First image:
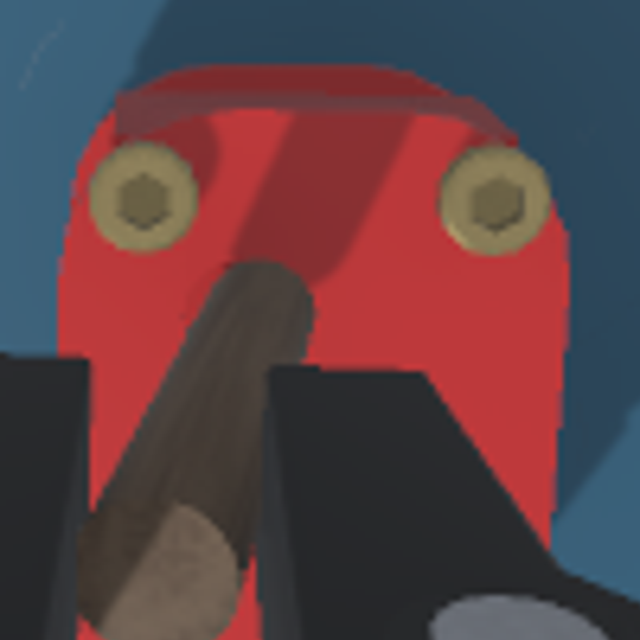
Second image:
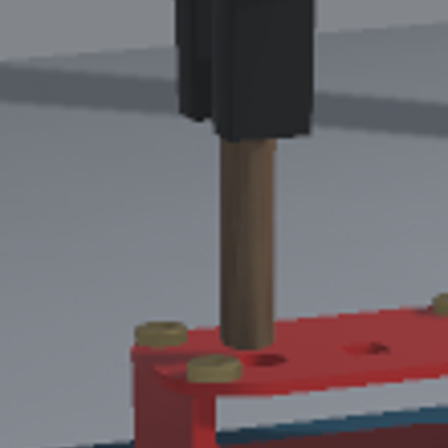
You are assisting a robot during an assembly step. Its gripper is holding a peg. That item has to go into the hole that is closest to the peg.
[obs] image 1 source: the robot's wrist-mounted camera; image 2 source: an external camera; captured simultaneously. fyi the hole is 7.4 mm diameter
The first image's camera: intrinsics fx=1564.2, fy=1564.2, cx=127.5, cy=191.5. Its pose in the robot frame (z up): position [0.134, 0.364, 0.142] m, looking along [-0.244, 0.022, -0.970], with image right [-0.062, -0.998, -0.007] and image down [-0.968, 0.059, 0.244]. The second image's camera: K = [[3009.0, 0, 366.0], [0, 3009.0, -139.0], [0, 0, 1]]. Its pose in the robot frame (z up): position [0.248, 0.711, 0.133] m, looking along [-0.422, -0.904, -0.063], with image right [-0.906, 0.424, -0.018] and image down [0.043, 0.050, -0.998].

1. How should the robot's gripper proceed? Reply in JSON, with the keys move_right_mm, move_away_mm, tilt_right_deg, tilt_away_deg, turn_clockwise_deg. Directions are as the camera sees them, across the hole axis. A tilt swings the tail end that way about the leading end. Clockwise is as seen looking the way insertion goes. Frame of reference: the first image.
{"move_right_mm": -1.3, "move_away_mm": 0.7, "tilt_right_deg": 10, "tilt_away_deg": 5, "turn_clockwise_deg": 0}
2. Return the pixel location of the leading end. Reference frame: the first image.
(260, 312)
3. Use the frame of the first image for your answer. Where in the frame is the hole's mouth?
(239, 314)
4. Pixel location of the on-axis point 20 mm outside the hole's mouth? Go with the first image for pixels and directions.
(263, 435)
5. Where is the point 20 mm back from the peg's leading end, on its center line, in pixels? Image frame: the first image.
(217, 419)
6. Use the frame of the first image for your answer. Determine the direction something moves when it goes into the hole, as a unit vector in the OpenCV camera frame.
[0.01, -0.24, 0.97]
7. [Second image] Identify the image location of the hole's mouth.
(258, 360)
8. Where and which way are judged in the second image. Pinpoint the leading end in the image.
(247, 339)
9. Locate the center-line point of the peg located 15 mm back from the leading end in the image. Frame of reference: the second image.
(248, 230)
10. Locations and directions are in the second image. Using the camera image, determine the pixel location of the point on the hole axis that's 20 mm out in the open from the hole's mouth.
(255, 205)
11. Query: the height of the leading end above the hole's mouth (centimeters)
0.25
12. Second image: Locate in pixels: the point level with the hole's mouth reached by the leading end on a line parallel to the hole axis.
(248, 359)
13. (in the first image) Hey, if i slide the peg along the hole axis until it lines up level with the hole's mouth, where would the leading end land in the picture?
(257, 300)
